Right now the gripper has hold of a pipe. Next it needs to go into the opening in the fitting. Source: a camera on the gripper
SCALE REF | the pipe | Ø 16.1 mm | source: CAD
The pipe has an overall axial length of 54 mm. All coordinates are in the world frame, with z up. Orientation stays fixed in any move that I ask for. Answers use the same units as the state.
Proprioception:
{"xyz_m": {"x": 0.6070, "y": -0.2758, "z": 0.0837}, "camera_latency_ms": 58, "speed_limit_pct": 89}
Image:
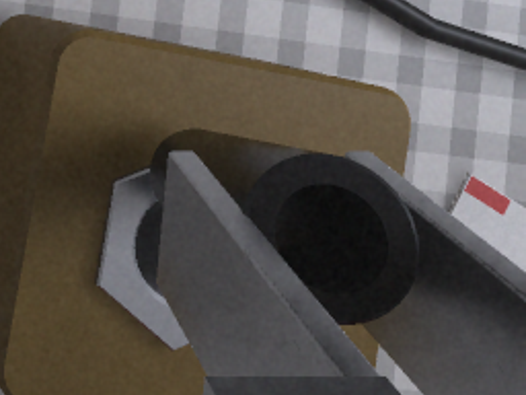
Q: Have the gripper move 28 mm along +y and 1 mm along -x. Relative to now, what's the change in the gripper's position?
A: {"x": -0.0010, "y": 0.0280, "z": 0.0000}
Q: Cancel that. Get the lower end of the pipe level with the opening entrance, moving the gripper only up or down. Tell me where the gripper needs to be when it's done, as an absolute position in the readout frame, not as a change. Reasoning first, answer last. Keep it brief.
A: Now at {"x": 0.6070, "y": -0.2758, "z": 0.0837}
Move by {"x": 0.0000, "y": 0.0000, "z": -0.0043}
x: 0.6070 + 0.0000 = 0.6070
y: -0.2758 + 0.0000 = -0.2758
z: 0.0837 - 0.0043 = 0.0794
Answer: {"x": 0.6070, "y": -0.2758, "z": 0.0794}
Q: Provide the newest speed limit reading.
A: 89%
